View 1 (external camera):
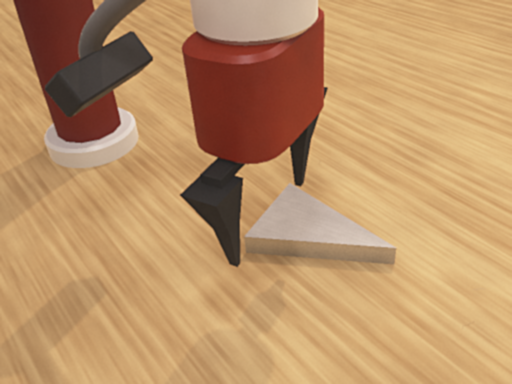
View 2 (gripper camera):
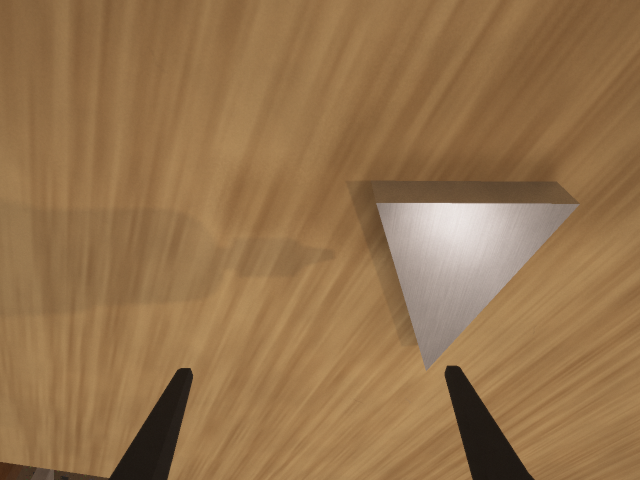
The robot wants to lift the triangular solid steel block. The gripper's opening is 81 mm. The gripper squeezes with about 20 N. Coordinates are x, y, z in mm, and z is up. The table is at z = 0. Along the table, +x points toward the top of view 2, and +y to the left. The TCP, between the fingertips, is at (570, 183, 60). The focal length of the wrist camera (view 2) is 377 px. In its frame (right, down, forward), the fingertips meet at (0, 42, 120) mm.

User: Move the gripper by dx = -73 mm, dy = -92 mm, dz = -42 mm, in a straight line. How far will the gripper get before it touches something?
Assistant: All the way

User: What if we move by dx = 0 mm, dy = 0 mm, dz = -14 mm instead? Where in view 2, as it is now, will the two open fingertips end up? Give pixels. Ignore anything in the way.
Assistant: (200, 337) and (433, 335)

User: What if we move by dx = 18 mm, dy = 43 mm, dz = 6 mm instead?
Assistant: (18, 353) and (310, 350)
